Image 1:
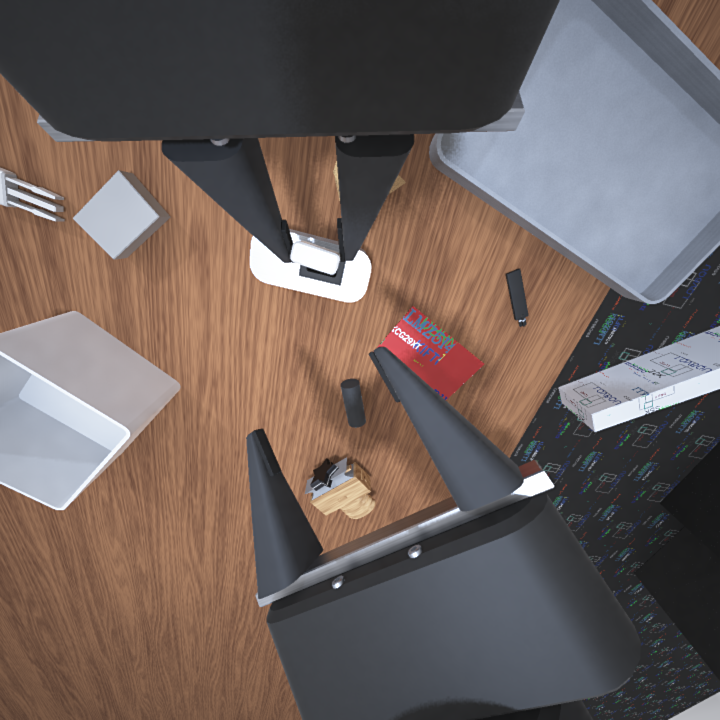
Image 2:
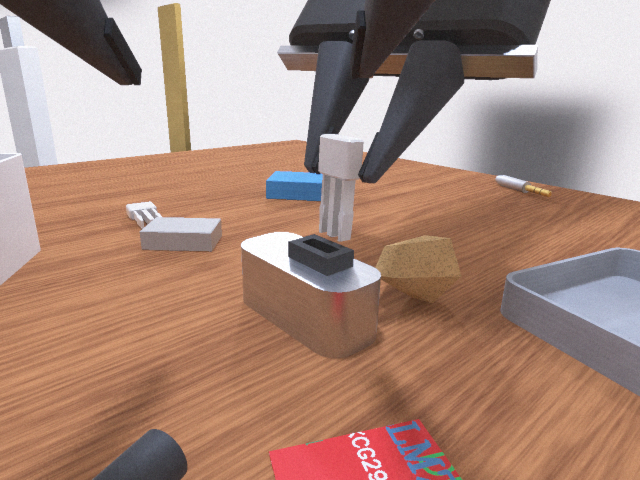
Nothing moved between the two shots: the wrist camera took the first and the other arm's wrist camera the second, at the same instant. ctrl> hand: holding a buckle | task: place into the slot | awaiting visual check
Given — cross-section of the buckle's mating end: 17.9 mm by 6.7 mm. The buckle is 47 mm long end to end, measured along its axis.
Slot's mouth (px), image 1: (322, 268)
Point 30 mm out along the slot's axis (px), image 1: (316, 276)
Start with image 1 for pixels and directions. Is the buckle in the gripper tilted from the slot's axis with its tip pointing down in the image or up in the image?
Down
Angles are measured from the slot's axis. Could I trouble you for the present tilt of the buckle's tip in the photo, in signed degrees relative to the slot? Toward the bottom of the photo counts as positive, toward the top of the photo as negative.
+2°
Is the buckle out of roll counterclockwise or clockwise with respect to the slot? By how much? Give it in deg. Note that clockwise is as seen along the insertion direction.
Clockwise, 4°
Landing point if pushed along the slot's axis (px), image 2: (334, 241)
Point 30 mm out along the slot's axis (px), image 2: (321, 182)
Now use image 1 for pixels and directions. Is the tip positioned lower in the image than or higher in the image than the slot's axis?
Higher
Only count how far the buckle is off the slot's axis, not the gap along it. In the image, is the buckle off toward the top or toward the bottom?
Top
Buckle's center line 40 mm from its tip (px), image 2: (340, 151)
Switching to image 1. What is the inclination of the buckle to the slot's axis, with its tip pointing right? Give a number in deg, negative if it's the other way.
-1
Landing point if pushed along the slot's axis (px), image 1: (324, 253)
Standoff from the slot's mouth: 2.7 mm
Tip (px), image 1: (323, 253)
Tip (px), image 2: (334, 235)
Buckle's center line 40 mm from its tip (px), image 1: (316, 257)
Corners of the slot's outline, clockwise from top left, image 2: (300, 241), (313, 238), (340, 249), (328, 253)
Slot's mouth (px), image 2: (320, 245)
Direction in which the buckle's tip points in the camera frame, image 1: [-0.03, -0.39, 0.92]
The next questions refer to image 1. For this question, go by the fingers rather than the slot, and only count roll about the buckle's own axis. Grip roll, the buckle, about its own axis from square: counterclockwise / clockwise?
Clockwise
